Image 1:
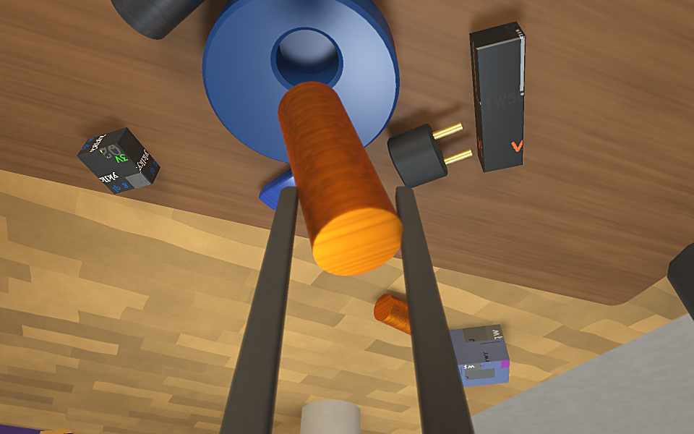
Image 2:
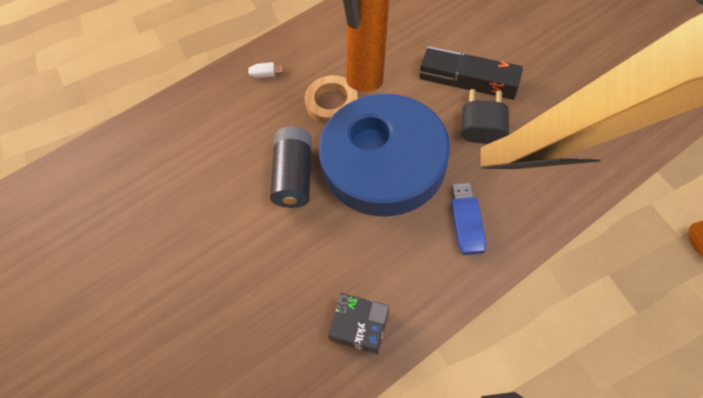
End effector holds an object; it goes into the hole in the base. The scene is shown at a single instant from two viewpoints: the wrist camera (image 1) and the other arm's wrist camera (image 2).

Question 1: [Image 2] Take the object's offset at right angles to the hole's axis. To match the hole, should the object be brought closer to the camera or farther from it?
Closer
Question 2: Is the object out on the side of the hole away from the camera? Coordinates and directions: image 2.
Yes
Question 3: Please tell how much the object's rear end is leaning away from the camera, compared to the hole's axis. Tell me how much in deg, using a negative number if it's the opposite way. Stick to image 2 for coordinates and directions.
13
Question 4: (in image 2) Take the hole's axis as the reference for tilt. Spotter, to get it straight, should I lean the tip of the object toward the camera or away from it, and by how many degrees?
Away from the camera, 13°
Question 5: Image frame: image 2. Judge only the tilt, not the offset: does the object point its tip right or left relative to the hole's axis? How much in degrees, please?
Left, 5°
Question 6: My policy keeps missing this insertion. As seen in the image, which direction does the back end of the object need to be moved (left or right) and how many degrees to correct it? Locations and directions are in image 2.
Left, 5 degrees
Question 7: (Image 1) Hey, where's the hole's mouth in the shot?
x=307, y=63
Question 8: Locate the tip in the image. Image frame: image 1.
x=310, y=112
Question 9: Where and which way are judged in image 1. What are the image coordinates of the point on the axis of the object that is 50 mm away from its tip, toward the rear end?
x=344, y=203
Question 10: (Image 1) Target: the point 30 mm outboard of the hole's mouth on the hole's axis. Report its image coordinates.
x=302, y=101
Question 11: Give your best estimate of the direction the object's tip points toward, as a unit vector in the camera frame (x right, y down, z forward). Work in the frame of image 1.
[-0.24, -0.66, 0.71]
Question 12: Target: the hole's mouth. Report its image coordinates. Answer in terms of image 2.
x=370, y=131
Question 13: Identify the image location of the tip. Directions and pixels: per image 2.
x=364, y=80
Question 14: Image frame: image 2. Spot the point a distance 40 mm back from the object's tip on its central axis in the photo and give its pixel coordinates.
x=367, y=19
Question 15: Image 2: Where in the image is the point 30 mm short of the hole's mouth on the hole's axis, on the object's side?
x=368, y=103
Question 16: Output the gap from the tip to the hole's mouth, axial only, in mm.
44.6 mm
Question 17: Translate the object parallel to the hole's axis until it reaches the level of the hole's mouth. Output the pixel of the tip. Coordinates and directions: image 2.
x=367, y=124
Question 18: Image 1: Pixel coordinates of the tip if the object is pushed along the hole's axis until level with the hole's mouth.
x=316, y=53
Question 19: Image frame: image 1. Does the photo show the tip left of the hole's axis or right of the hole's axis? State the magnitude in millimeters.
Right, 3.4 mm
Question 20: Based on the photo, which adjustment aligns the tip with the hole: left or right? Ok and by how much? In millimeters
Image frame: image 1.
Left, 3.4 mm
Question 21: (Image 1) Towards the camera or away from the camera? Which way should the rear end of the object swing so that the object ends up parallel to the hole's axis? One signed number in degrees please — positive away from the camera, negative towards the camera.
6
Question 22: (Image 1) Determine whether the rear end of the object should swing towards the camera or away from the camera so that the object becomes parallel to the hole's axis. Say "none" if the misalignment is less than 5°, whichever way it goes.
Away
